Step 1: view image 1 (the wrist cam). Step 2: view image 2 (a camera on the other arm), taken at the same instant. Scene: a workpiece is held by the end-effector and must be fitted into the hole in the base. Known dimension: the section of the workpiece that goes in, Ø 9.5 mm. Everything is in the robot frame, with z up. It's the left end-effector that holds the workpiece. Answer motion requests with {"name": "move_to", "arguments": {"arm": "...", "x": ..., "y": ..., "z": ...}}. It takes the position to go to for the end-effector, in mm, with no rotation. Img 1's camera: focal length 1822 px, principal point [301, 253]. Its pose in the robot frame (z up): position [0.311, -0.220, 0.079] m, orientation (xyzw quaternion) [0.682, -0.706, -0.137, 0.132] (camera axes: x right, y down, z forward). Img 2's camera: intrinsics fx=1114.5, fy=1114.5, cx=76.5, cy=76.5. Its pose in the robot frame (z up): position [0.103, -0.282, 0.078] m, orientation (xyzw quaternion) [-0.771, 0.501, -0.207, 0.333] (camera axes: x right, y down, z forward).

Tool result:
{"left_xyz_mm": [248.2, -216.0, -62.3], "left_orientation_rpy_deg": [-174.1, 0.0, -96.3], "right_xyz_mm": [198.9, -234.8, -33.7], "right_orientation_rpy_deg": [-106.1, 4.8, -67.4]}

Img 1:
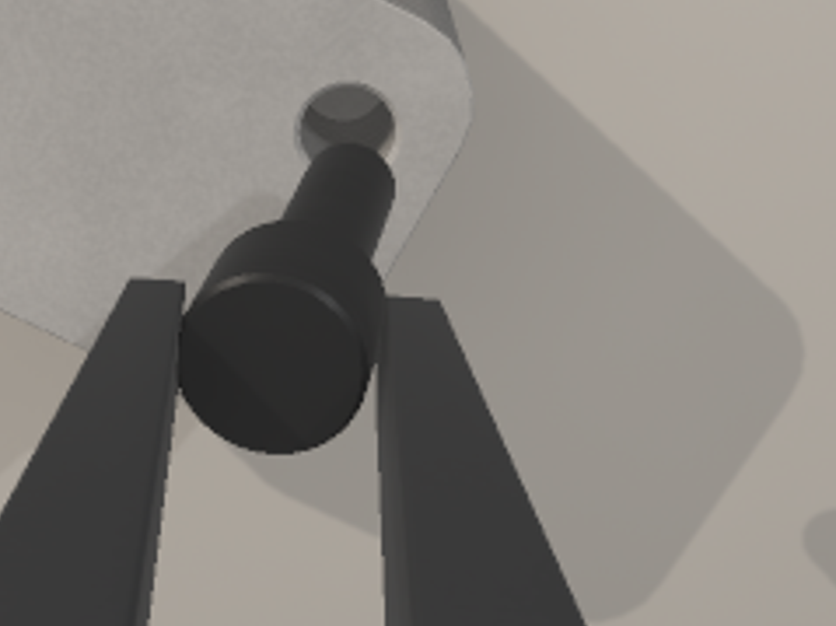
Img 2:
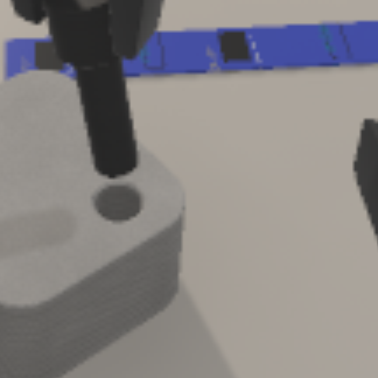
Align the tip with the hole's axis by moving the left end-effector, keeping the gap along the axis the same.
{"name": "move_to", "arguments": {"arm": "left", "x": 249.4, "y": -216.2, "z": -62.3}}
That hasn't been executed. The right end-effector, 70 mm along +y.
{"name": "move_to", "arguments": {"arm": "right", "x": 198.9, "y": -164.8, "z": -33.7}}
